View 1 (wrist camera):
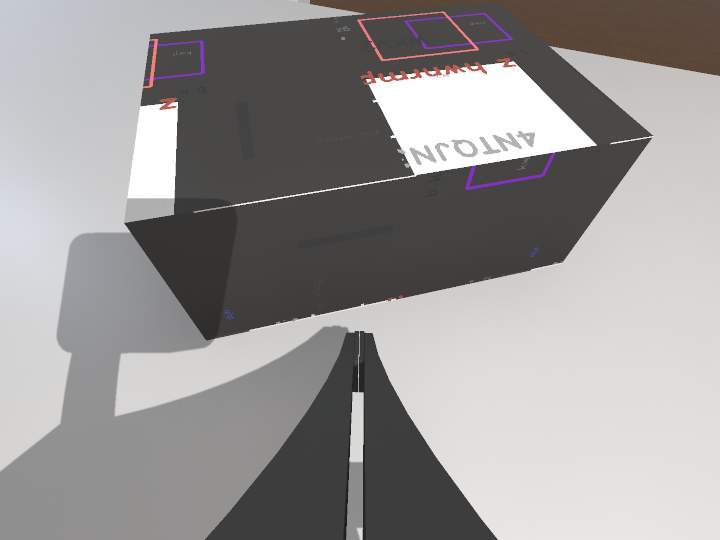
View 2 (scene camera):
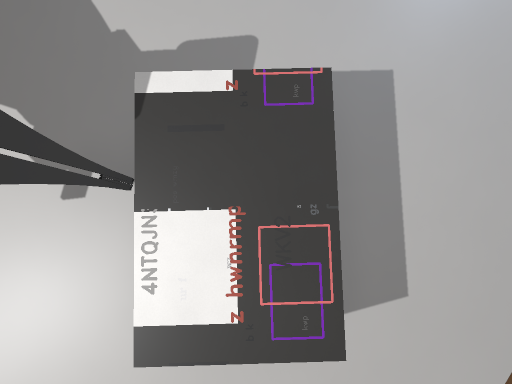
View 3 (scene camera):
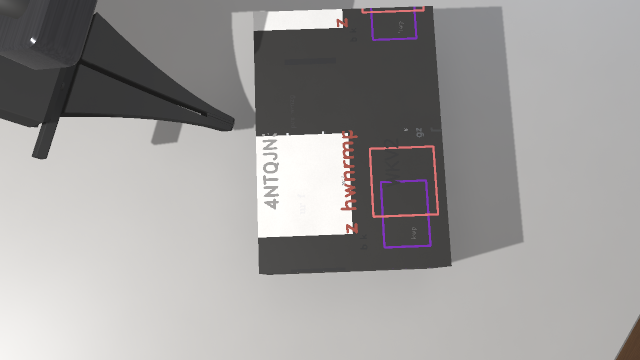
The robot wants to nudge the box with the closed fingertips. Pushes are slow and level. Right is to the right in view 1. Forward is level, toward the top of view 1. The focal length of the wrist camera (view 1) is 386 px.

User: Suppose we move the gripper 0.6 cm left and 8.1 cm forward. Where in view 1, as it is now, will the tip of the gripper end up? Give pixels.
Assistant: [347, 190]

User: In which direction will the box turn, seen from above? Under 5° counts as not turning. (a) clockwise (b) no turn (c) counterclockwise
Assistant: a

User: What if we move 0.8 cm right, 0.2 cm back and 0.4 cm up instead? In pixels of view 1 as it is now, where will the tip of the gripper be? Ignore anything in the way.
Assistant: [382, 344]

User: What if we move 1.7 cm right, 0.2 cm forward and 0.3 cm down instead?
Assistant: [404, 342]
